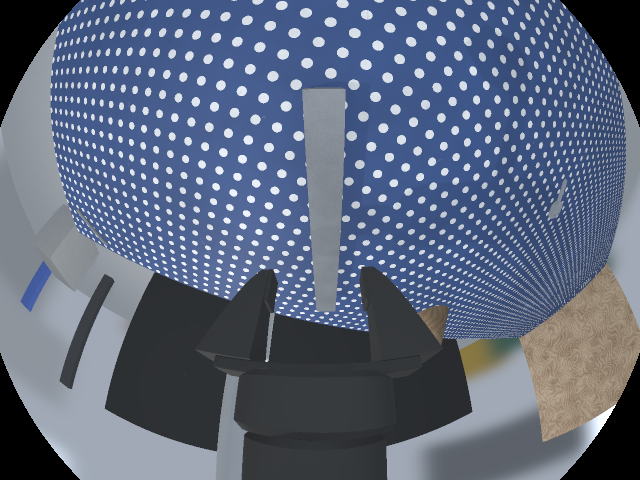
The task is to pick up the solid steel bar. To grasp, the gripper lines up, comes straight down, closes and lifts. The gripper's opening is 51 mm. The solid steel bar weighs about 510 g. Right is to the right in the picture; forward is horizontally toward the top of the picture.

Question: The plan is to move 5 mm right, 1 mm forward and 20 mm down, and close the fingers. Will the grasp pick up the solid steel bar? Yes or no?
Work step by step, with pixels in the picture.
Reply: Open fingertips: (287, 250) and (364, 248)
Their height above the table: 21 mm
Way in: clear.
Between the pads: nothing. They close 2 mm short of it.
Answer: No

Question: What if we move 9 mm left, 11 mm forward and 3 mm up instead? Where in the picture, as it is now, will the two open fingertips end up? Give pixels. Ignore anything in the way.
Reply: (255, 268) and (346, 266)

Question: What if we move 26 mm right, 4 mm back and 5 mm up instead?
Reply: (318, 287) and (400, 283)

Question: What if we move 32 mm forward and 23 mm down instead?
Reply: (274, 211) and (362, 207)

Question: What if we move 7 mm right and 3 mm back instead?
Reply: (287, 279) and (370, 276)
